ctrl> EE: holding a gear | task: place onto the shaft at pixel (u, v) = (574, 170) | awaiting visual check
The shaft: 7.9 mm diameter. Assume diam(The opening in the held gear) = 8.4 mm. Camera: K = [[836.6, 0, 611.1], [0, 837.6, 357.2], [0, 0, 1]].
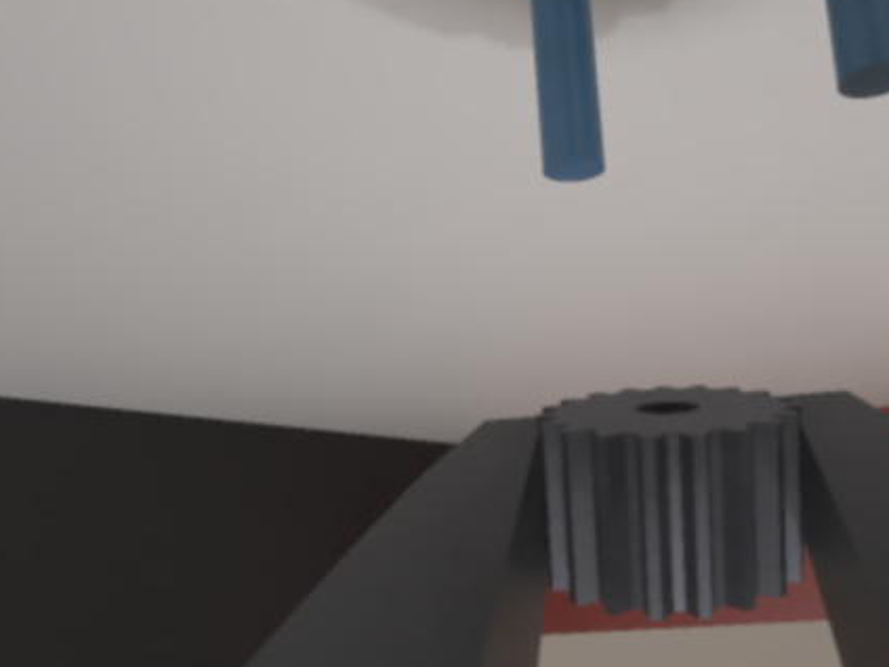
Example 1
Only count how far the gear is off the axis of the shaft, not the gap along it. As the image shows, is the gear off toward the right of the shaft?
Yes

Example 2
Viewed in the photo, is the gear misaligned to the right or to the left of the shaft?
Right

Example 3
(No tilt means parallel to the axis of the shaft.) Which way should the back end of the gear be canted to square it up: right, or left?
It should be canted right.

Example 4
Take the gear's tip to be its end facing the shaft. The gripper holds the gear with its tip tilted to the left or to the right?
The tip is tilted to the right.

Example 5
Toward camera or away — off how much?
9.4 mm away from the camera.

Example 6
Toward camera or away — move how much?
9.4 mm toward the camera.

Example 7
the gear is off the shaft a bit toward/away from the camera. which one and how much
away, 9.4 mm

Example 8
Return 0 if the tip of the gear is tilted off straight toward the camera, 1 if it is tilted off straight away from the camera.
0
